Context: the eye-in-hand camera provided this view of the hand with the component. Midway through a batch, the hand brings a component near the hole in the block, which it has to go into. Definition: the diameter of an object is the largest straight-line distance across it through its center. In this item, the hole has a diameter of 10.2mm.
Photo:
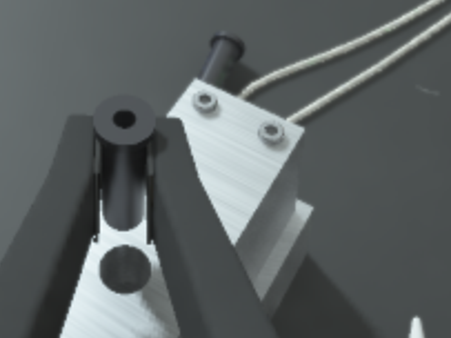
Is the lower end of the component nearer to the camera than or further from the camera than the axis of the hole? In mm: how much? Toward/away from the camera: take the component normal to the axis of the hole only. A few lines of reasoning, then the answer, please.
Lower end at (123, 212), hole at (125, 269)
Gap along the axis ≈ 8.5 mm
Pushed straight in, it lands at (124, 237)
Its miss has a component of 31.2 px further from the camera
Scale that way ≈ 4.73 px/mm
Offset = 31.2 / 4.73 = 6.6 mm
Final answer: 6.6 mm further

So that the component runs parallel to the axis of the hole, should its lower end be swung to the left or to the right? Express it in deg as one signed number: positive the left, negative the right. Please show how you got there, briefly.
Lower end at (123, 212)
20 mm back along its center line: (124, 146)
If it were straight, that would be at (118, 146)
The difference has a component of 5.6 px to the right
At about 5.61 px/mm, that's 5.6 / 5.61 = 1.0 mm
Its tail end leans asin(1.0 / 20) = 3° that way, so its lower end points to the left
Final answer: -3

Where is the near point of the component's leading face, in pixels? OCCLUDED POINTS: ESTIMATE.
(124, 231)

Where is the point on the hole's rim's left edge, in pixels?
(98, 270)

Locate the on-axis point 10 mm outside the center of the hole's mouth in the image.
(122, 239)
